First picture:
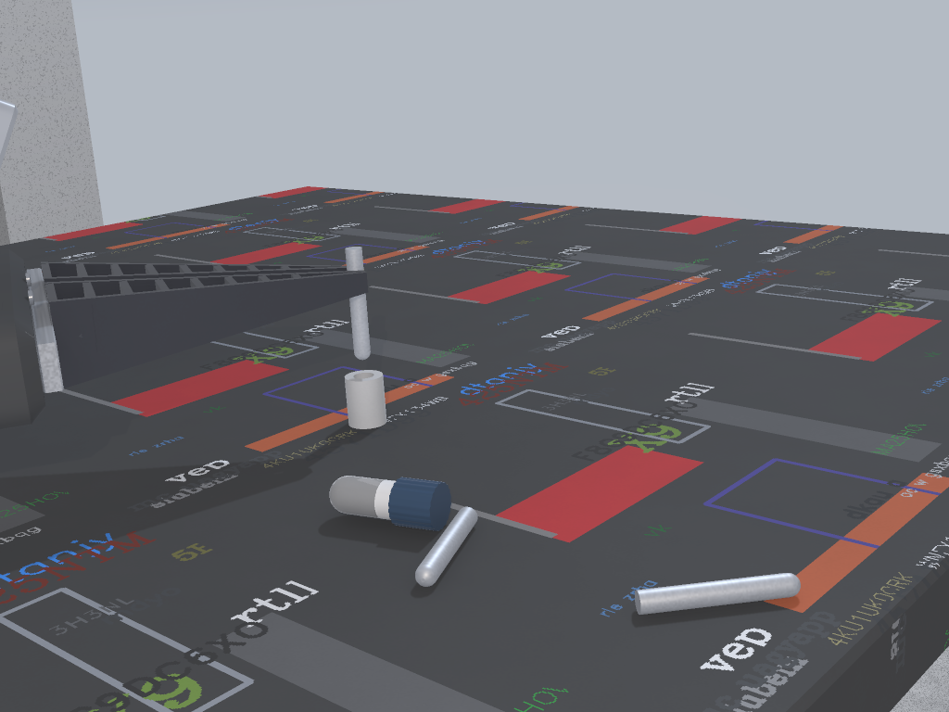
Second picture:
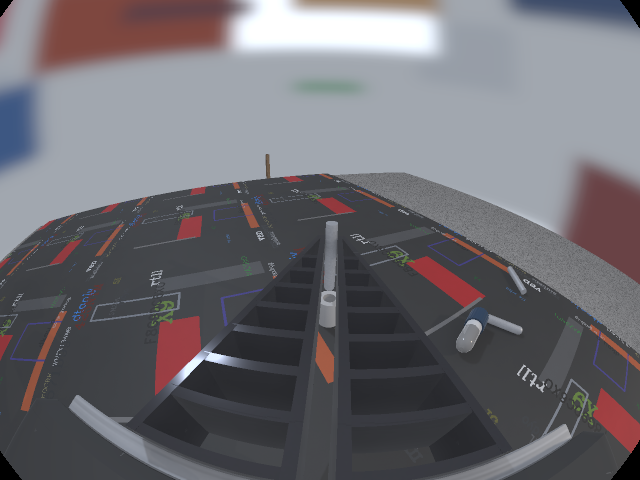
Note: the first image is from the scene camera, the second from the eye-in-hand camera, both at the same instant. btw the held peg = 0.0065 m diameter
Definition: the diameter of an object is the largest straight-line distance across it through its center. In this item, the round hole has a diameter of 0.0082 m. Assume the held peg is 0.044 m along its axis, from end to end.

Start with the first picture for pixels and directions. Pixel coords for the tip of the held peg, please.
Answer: (362, 359)
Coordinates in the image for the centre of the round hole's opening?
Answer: (363, 375)
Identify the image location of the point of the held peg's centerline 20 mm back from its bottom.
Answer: (358, 310)
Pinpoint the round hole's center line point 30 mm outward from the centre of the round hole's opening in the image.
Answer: (357, 301)
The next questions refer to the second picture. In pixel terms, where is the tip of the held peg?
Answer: (328, 289)
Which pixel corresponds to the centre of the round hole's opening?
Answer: (329, 298)
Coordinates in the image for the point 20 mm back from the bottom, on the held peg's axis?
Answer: (330, 262)
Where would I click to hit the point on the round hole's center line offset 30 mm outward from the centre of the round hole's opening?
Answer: (331, 257)
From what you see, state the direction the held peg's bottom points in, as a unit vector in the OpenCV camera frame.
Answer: [-0.01, 0.90, 0.43]
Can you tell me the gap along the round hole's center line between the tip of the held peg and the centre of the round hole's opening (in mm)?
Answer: 6.4
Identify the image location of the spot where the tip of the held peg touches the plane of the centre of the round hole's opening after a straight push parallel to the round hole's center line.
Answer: (328, 297)
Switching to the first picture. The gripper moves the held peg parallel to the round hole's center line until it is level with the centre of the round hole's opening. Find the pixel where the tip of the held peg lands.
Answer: (364, 375)
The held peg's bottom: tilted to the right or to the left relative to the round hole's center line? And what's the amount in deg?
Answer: 0°
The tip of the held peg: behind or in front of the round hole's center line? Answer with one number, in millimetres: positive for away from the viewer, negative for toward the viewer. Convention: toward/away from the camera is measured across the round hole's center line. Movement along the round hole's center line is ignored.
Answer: 0.7
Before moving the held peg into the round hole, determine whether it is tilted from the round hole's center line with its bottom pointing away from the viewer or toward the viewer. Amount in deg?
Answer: 0°
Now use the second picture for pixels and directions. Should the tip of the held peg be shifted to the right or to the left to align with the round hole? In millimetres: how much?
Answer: 0.6 mm right
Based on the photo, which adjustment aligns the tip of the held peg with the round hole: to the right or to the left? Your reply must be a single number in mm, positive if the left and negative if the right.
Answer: -0.6
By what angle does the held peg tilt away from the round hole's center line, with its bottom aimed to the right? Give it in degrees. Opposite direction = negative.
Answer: 0
